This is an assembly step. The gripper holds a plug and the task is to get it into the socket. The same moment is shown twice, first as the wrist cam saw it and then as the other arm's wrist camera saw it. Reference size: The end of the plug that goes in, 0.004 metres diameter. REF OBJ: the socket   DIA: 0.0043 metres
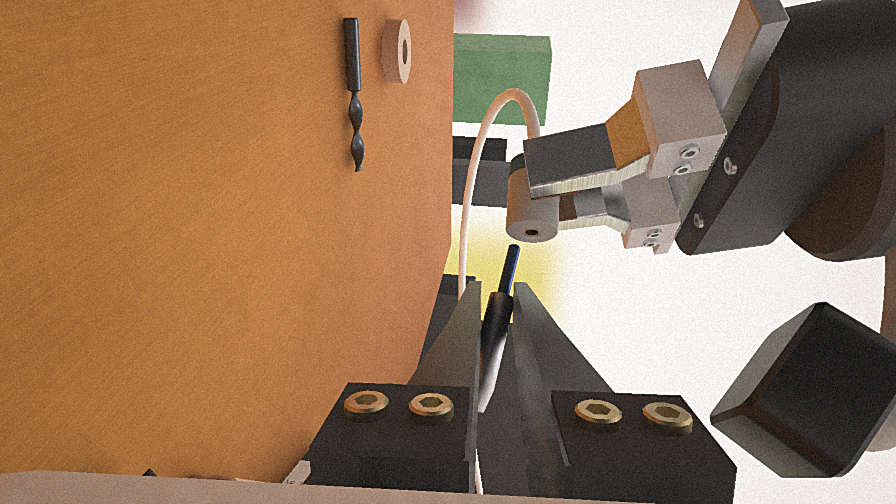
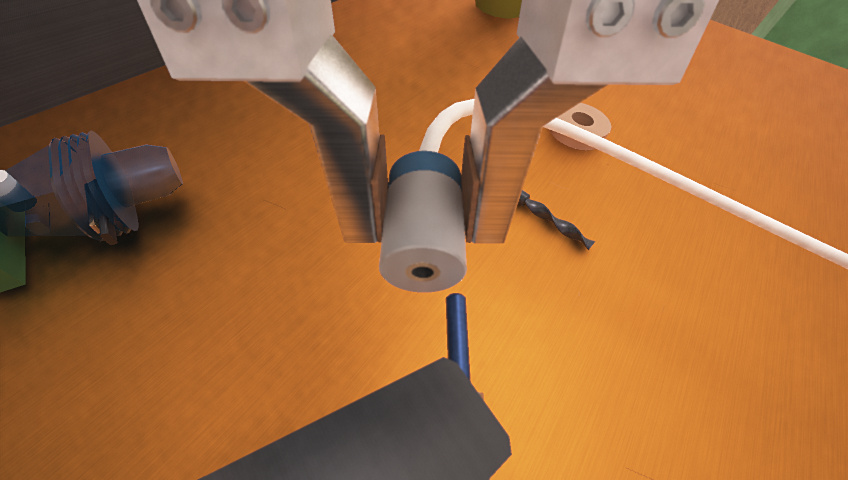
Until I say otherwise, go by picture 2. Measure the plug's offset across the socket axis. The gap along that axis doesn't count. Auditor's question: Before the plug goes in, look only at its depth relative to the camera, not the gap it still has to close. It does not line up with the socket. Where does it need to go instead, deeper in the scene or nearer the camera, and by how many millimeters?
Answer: Nearer the camera, 5.9 mm
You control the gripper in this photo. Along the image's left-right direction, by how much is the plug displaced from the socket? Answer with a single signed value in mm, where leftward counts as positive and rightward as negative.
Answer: -6.3 mm
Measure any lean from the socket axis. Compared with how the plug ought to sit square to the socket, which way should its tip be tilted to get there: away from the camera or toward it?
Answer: Away from the camera
